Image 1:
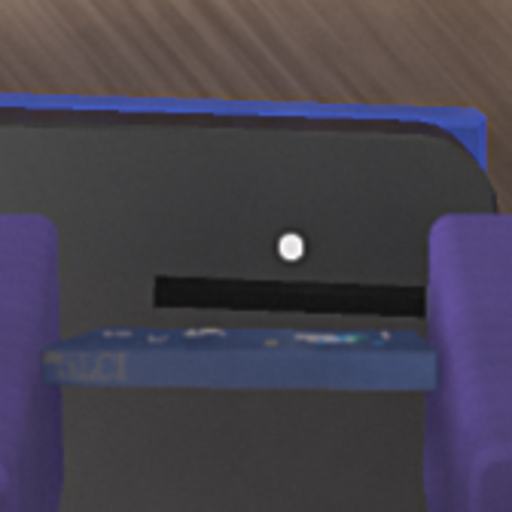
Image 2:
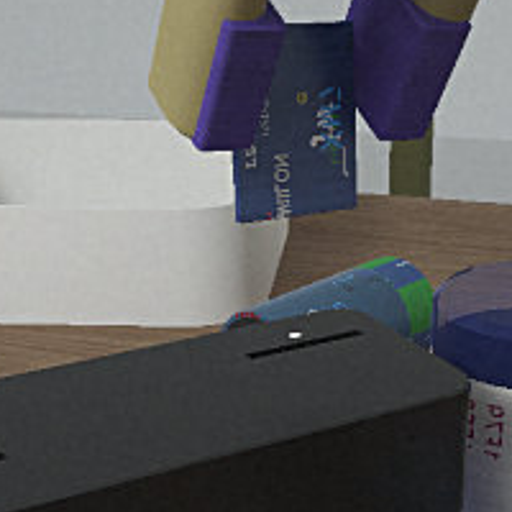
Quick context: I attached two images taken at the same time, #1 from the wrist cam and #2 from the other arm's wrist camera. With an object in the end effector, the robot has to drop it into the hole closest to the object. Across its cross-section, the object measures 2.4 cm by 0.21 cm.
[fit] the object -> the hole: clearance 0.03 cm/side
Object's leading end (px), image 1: (256, 344)
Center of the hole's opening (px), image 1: (290, 297)
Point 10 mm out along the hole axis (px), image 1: (284, 313)
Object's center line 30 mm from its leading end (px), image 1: (239, 367)
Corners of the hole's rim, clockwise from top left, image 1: (155, 276), (427, 287), (427, 318), (154, 307)
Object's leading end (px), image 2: (298, 214)
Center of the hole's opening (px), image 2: (306, 343)
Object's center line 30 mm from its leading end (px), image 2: (290, 36)
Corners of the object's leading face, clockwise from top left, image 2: (236, 222), (351, 206), (357, 207), (241, 223)
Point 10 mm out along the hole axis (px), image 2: (305, 294)
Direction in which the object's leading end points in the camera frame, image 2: [0.03, 0.92, 0.39]
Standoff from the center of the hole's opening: 2.53 cm
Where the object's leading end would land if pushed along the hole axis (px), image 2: (300, 345)
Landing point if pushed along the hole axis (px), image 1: (275, 298)

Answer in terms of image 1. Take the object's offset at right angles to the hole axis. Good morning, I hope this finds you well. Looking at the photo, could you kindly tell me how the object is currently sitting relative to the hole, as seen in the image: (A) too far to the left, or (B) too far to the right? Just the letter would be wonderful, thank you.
A

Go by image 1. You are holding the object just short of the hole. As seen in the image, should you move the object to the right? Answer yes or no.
Yes

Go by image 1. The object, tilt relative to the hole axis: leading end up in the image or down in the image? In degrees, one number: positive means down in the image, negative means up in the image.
6.2

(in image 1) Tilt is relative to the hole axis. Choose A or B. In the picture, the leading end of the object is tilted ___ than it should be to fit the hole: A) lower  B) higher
A

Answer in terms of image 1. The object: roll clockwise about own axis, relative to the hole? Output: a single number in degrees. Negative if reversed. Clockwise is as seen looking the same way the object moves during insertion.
-1.5

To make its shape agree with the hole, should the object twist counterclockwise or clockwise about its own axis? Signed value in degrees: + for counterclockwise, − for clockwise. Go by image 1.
-1.5

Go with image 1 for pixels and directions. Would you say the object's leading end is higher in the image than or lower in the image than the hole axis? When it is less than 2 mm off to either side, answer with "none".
none

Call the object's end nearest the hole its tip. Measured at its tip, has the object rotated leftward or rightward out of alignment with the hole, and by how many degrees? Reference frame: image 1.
Leftward, 1.9°

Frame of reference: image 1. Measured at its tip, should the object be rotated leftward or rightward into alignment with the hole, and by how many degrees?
Rightward, 1.9°
